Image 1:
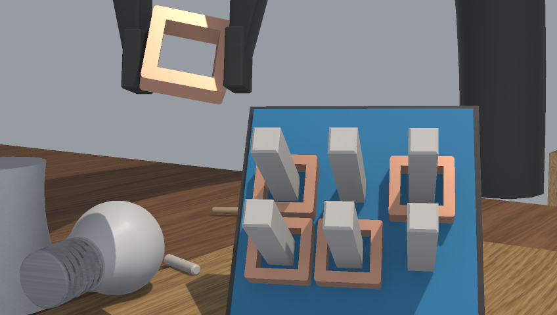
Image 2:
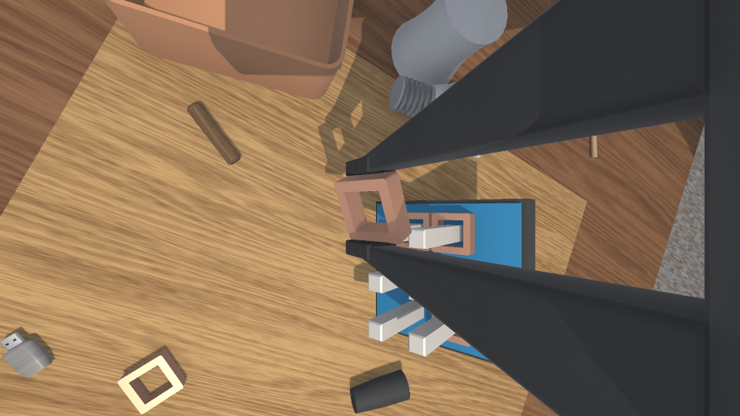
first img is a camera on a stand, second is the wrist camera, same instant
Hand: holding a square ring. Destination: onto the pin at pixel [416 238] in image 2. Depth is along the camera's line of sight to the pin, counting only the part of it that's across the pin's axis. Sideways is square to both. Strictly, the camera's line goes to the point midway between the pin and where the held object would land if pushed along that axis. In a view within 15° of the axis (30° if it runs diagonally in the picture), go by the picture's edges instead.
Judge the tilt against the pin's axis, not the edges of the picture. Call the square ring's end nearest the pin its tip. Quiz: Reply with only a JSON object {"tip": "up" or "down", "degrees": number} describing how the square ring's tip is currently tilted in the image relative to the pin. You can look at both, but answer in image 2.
{"tip": "up", "degrees": 23}
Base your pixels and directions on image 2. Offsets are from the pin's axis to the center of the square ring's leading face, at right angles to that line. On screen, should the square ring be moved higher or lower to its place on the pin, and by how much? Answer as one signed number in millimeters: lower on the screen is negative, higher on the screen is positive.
-16.9 mm
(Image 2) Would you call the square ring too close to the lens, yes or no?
Yes
